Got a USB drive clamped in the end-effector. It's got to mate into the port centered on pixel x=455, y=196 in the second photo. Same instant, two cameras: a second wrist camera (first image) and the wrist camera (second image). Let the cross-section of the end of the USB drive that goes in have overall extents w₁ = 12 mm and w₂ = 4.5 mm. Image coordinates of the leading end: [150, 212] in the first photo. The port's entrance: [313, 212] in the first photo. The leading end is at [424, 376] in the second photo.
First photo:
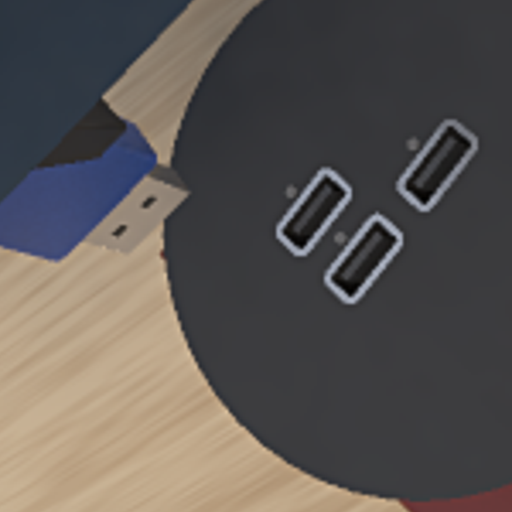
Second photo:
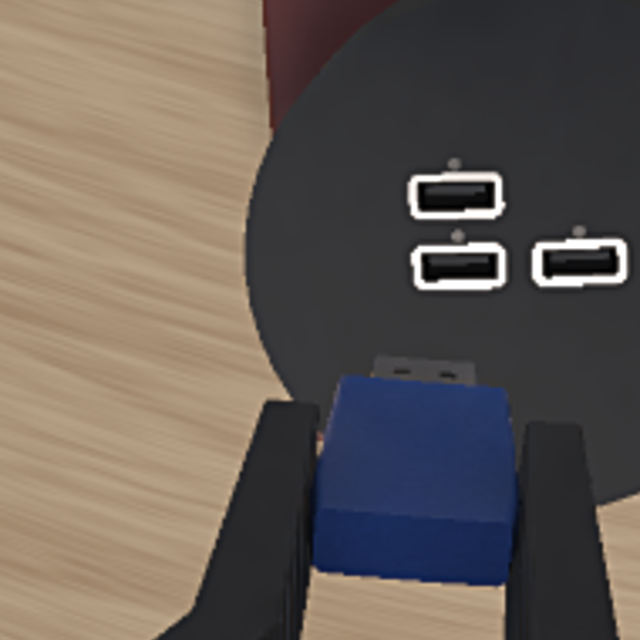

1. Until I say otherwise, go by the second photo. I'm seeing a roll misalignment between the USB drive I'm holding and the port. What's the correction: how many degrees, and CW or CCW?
7° CCW
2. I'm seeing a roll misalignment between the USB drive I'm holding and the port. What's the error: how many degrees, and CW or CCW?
7° CW
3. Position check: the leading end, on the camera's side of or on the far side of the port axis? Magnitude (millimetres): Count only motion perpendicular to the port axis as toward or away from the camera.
Far side, 6.0 mm
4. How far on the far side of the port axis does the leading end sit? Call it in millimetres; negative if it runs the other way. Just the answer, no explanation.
+6.0
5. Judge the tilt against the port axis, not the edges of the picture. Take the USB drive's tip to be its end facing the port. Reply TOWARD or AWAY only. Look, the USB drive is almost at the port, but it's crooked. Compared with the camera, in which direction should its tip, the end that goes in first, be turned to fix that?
TOWARD
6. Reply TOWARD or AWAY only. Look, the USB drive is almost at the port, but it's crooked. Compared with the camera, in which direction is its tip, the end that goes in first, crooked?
AWAY
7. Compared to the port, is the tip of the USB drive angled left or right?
Left.
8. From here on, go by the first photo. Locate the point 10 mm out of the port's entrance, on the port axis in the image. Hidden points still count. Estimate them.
[287, 207]
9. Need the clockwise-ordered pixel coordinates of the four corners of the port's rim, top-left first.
[325, 173], [347, 192], [301, 251], [280, 231]
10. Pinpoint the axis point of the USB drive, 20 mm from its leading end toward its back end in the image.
[56, 179]
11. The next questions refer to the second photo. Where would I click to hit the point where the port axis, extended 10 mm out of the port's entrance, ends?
[452, 214]
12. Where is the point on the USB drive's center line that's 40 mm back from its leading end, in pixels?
[414, 512]
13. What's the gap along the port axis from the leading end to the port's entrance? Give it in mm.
57.9 mm
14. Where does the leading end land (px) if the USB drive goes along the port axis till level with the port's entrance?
[453, 231]
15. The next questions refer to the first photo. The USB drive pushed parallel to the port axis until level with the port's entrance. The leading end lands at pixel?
[335, 238]
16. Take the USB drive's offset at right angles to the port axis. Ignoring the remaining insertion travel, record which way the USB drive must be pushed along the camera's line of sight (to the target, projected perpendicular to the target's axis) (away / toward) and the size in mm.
Away, 4.7 mm
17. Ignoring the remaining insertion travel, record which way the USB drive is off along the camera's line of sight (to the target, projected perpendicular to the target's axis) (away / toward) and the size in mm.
Toward, 4.7 mm
